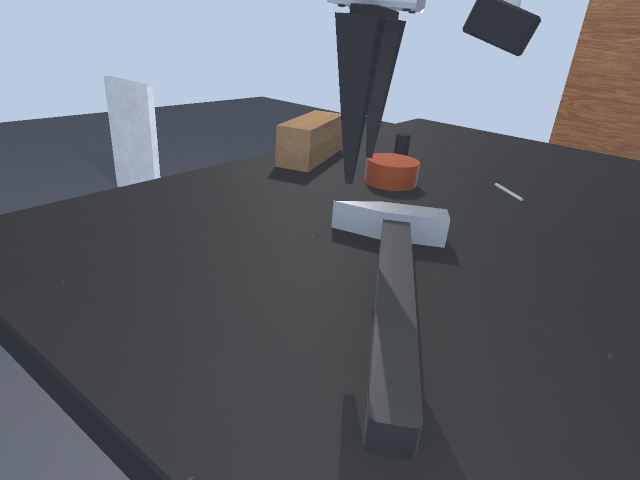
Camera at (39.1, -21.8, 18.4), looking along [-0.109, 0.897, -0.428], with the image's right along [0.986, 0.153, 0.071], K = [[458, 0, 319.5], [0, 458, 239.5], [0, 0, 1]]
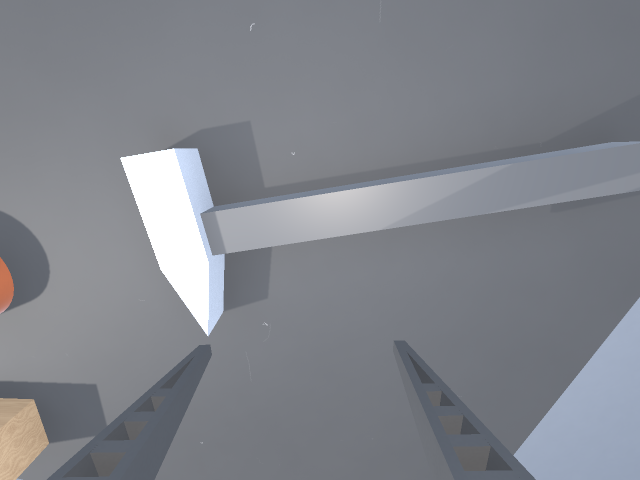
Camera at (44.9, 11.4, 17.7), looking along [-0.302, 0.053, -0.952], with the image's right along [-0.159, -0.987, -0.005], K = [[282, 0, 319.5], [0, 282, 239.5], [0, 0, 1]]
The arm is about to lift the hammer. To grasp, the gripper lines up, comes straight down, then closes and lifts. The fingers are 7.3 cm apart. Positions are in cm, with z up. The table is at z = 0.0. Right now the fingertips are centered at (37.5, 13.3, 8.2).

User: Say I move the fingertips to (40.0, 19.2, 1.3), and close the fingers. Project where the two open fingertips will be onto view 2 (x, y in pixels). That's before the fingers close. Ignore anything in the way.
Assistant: (151, 253) and (268, 250)

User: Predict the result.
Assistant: It's held firmly, and lifts cleanly.

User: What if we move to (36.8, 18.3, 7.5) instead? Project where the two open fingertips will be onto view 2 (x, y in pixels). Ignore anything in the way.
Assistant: (113, 367) and (277, 364)

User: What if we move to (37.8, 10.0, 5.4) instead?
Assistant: (297, 297) and (448, 293)
